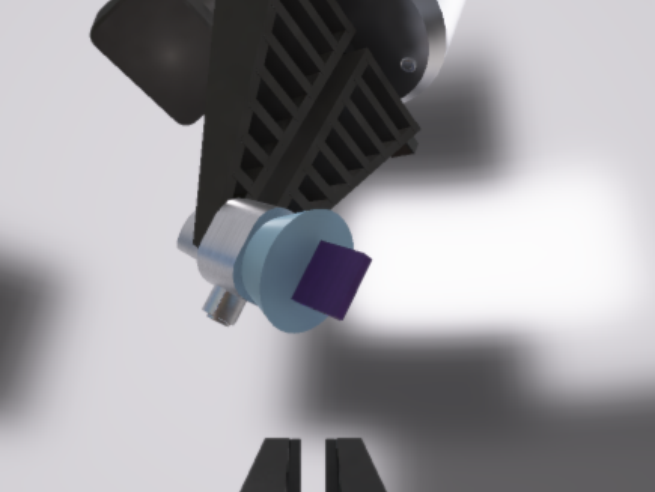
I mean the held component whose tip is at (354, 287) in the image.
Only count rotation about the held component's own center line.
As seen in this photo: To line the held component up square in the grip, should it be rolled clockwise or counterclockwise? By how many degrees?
11 deg clockwise

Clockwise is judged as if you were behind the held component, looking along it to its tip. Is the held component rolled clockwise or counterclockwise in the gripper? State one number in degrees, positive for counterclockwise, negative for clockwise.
-11
